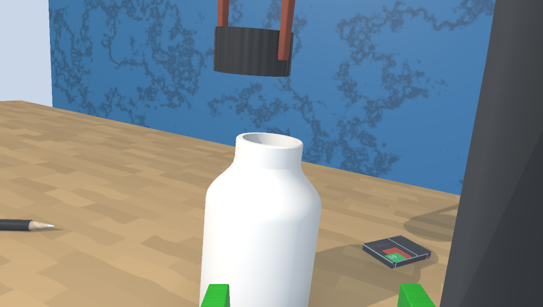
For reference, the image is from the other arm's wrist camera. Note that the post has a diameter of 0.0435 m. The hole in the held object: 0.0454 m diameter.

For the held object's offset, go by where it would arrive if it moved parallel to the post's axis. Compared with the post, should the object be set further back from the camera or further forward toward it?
Further forward
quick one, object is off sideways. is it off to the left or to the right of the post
to the left
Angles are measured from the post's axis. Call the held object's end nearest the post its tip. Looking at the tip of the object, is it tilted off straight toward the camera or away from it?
Away
